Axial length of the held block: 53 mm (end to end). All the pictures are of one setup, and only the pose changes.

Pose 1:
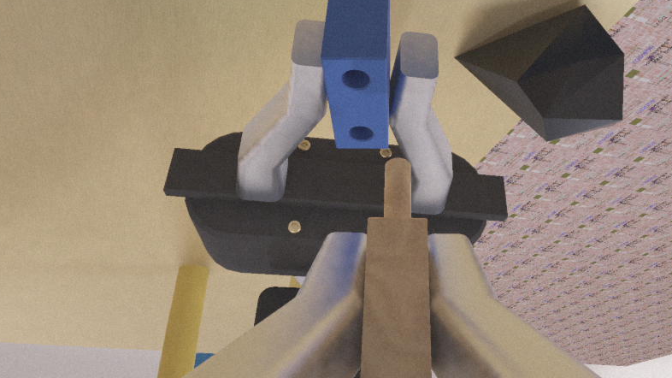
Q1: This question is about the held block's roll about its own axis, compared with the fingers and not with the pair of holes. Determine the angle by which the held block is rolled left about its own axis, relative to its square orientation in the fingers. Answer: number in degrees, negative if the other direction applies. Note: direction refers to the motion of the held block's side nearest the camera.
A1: 0.0
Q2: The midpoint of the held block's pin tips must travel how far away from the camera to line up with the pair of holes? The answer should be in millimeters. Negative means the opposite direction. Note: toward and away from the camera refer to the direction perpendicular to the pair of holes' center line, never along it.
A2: -2.3
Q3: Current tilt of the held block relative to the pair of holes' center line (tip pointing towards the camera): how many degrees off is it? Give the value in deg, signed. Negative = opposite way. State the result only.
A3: 0.0
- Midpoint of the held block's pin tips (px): [397, 187]
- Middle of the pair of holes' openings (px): [358, 109]
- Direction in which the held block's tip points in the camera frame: [0.02, -0.82, 0.57]

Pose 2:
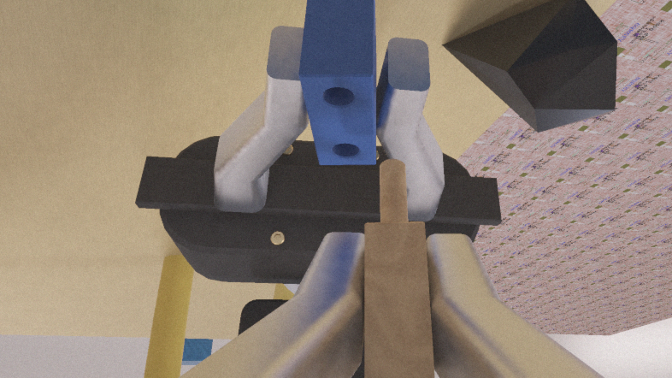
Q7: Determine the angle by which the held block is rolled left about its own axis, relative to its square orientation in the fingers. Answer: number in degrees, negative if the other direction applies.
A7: 0.0
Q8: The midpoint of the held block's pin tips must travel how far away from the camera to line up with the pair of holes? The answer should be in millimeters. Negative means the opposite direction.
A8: -7.9
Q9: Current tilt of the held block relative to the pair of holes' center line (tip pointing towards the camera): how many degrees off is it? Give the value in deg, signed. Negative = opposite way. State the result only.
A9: +0.1
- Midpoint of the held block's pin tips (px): [392, 186]
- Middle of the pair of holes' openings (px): [342, 126]
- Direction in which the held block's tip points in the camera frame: [-0.02, -0.84, 0.54]

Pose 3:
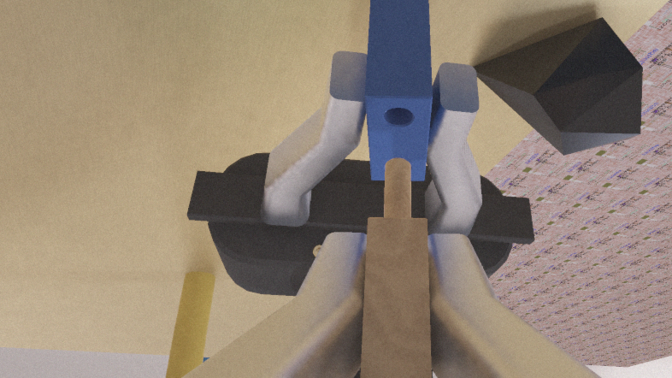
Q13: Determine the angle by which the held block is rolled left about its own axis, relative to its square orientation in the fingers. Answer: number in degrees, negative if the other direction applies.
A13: 0.0
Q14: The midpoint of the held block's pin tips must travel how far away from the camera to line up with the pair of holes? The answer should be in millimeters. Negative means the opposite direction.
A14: 0.0
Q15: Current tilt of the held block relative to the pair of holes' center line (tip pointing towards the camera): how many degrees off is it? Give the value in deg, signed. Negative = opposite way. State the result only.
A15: 0.0
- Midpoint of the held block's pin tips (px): [397, 187]
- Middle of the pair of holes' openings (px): [398, 144]
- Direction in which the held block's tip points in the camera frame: [0.02, -0.82, 0.57]
